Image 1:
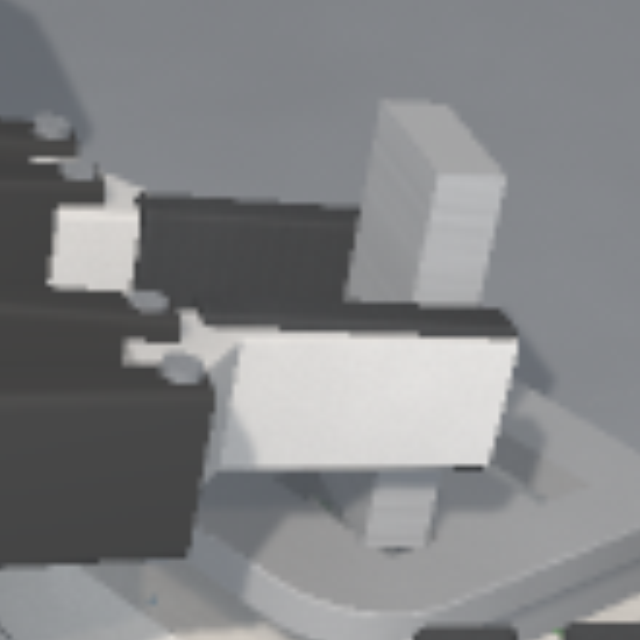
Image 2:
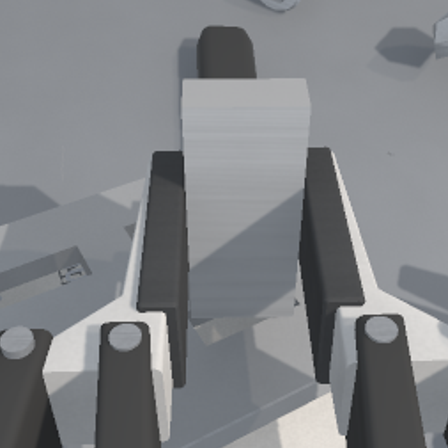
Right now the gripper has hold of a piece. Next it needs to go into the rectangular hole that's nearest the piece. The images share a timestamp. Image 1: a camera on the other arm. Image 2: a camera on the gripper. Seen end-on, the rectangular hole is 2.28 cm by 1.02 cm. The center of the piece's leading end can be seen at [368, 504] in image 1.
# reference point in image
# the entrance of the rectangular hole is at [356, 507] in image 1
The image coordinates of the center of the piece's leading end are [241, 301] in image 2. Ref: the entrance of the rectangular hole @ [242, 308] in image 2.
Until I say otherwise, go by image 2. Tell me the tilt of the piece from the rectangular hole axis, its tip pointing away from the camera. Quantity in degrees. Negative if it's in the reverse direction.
1
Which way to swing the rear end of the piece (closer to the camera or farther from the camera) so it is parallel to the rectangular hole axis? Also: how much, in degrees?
farther, 1°
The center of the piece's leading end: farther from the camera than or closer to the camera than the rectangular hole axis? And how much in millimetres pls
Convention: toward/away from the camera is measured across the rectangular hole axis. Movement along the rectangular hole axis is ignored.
farther, 2 mm
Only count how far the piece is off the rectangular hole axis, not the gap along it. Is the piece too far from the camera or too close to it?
Too far from the camera, by 2 mm.
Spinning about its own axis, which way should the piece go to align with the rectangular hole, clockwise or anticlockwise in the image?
It should go anticlockwise.
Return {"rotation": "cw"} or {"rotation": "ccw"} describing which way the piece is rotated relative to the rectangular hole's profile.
{"rotation": "cw"}
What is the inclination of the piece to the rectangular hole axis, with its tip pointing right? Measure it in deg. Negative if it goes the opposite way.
-1
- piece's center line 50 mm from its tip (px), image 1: [438, 157]
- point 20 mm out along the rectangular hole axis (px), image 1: [385, 374]
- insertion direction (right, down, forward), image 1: [-0.23, 0.81, 0.54]
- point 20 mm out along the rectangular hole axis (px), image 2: [242, 238]
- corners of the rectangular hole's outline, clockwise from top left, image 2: [184, 313], [275, 274], [300, 304], [206, 346]
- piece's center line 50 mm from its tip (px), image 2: [245, 105]
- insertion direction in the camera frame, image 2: [0.01, 0.80, 0.61]
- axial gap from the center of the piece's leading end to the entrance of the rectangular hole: 0 mm
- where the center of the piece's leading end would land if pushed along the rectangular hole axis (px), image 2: [241, 302]
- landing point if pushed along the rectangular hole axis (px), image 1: [367, 506]
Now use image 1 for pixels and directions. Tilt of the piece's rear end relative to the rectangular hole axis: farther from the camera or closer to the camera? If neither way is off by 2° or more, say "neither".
neither
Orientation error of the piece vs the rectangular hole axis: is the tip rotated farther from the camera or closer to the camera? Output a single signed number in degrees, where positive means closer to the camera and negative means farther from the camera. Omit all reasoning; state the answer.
-1
